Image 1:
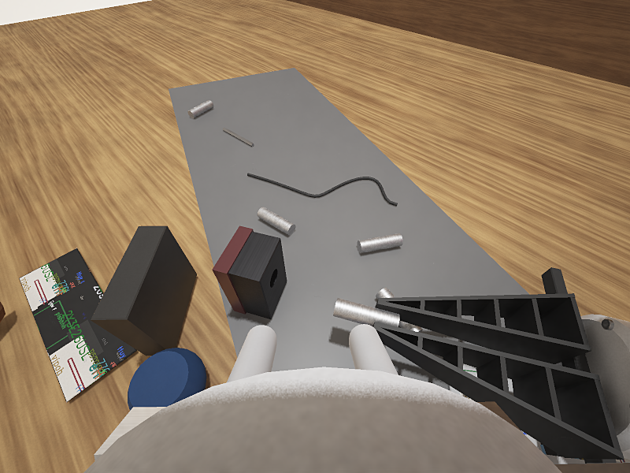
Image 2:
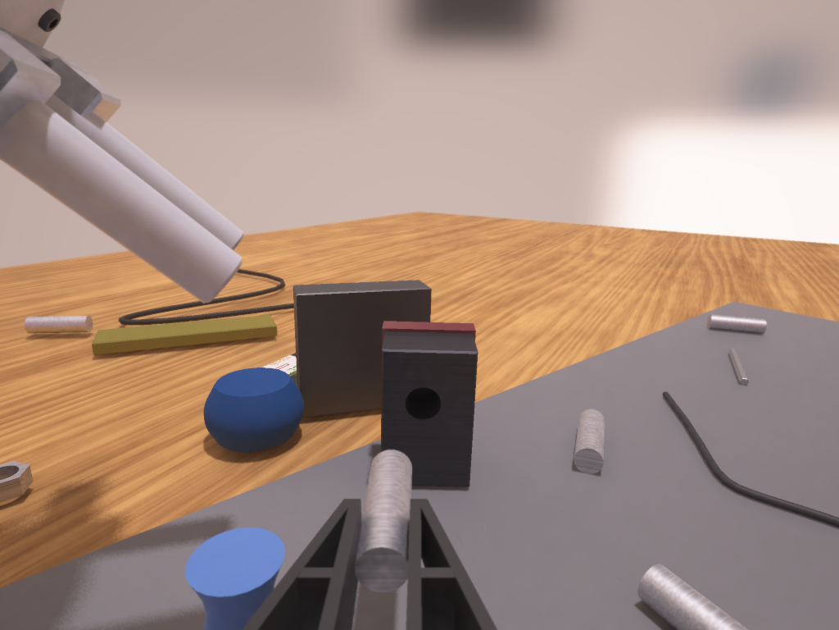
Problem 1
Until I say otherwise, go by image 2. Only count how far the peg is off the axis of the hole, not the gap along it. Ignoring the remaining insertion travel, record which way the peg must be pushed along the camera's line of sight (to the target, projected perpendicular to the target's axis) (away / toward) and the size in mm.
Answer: Away, 1.7 mm
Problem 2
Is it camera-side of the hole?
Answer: Yes.
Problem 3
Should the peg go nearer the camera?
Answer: No
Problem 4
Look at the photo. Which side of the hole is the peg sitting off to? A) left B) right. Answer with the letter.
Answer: A
